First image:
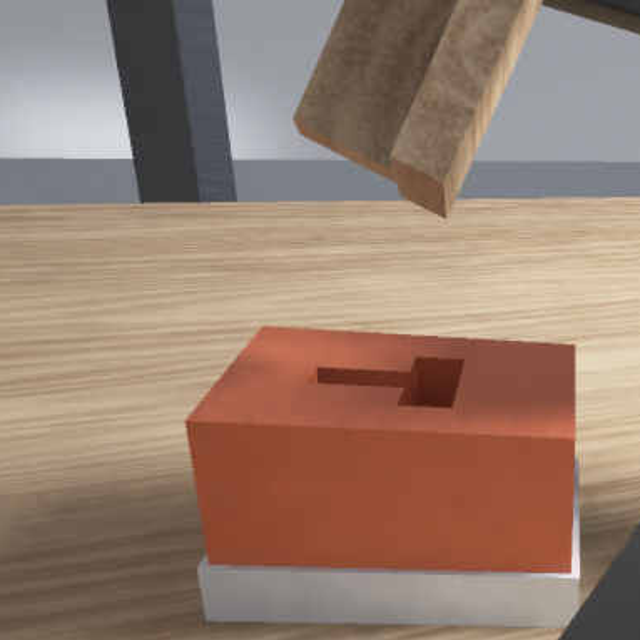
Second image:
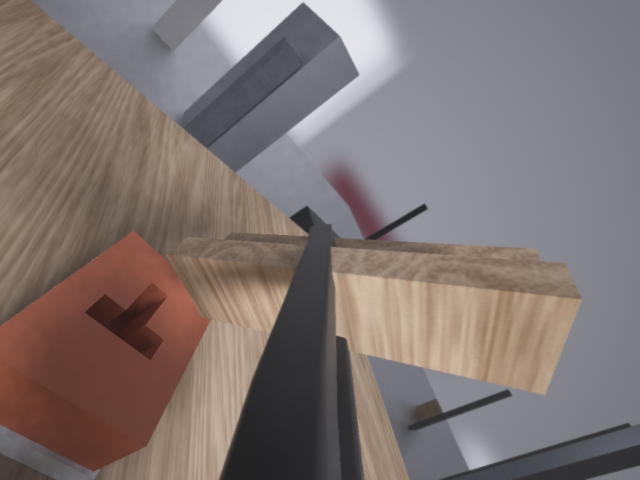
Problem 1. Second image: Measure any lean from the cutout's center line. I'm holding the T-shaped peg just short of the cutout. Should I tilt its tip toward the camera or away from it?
Toward the camera.
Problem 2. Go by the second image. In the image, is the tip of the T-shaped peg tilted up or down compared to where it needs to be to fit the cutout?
up
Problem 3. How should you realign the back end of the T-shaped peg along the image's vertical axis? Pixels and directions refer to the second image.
Tilt it up
